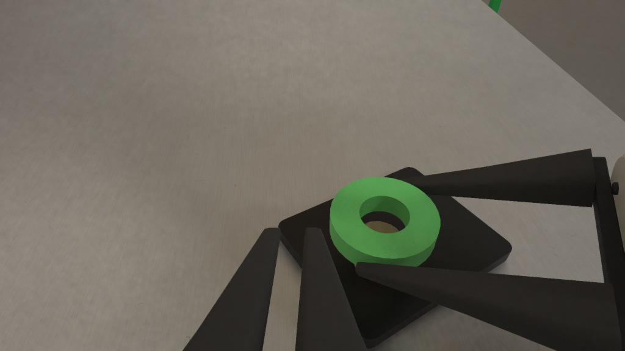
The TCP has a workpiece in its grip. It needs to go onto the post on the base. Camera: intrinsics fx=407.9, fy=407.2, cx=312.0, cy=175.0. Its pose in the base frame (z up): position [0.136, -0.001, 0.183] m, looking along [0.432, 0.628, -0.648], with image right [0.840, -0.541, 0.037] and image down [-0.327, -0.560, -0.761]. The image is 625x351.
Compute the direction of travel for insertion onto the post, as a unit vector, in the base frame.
[0.00, 0.00, -1.00]
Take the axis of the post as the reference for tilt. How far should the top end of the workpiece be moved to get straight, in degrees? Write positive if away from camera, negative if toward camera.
+3°
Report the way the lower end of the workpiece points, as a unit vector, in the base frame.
[0.05, 0.01, -1.00]
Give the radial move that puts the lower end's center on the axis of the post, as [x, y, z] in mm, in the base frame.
[0.0, 0.0, 0.0]
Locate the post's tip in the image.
(380, 235)
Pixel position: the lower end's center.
(381, 229)
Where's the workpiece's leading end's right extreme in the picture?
(435, 240)
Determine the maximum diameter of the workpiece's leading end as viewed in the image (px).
107 px
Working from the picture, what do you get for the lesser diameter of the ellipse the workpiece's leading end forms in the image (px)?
80 px
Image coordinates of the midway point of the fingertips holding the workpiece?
(374, 223)
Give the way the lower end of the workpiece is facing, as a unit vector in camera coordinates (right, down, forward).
[0.00, 0.74, 0.68]
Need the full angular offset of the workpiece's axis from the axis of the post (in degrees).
3°
